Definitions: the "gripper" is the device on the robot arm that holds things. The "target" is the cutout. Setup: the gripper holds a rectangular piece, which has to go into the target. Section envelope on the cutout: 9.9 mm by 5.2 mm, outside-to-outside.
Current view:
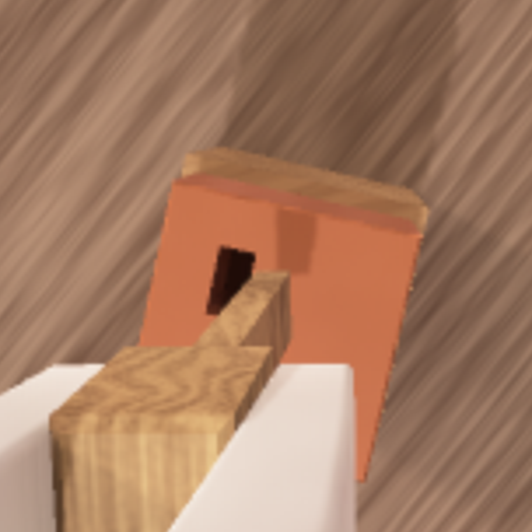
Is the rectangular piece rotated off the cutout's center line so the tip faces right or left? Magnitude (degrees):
right, 4.1°

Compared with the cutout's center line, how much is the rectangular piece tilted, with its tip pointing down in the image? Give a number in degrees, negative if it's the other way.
-2.4

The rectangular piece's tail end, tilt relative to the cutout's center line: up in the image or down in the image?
down

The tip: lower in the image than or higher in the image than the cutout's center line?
lower

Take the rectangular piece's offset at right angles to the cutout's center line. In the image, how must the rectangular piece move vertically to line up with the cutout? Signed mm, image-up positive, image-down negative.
+1.3 mm

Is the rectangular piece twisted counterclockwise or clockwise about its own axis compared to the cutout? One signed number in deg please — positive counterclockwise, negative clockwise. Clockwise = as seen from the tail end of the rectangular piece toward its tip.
13.4

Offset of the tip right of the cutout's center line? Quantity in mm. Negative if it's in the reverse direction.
6.8

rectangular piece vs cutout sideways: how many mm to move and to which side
6.8 mm, left
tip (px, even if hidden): [274, 304]
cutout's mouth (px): [230, 283]
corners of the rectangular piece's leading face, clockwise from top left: [261, 274], [286, 274], [288, 333], [263, 334]
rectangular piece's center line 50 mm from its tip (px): [196, 424]
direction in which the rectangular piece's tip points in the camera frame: [0.00, -0.15, 0.99]

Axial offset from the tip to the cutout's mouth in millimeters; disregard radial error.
Unclear when looking along the axis: roughly 0 to 15 mm. A look from the side would help.
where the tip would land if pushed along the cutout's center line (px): [279, 292]
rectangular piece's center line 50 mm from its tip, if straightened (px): [237, 400]
